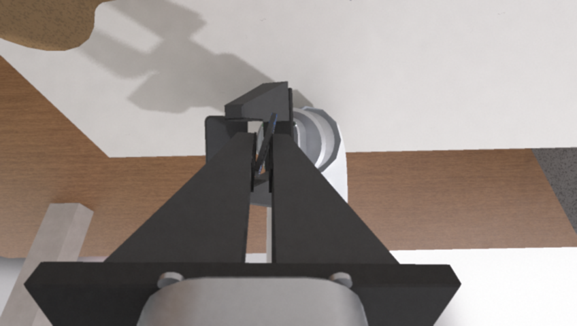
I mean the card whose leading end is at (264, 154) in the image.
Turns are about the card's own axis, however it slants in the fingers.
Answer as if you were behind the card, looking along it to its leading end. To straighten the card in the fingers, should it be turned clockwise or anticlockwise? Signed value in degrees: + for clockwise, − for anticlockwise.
-16
